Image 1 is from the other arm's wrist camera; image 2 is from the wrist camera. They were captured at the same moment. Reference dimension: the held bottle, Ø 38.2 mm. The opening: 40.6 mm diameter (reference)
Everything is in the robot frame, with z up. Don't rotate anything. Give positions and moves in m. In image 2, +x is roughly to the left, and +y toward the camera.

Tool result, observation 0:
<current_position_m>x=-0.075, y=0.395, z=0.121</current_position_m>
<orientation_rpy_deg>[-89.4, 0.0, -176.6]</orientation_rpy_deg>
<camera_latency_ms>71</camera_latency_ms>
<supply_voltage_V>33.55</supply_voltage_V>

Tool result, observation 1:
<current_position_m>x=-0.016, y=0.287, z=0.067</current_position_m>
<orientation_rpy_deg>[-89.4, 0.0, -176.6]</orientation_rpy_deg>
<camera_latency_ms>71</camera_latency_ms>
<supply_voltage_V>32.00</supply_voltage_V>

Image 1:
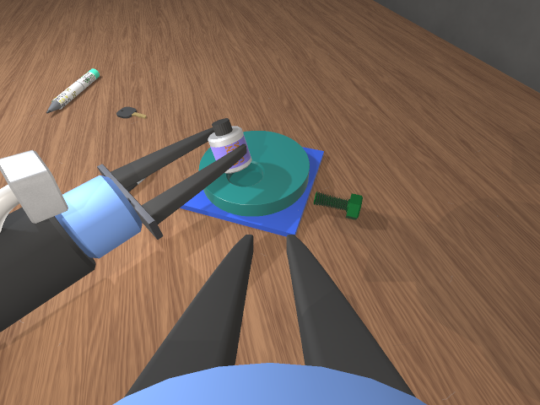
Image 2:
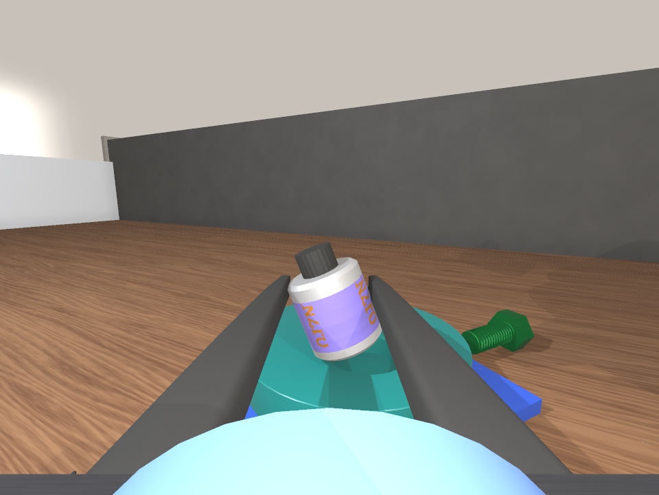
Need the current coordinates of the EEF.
x=-0.016, y=0.287, z=0.067
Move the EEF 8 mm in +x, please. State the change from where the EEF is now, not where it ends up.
x=0.008, y=0.000, z=0.000
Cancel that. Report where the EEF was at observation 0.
x=-0.075, y=0.395, z=0.121
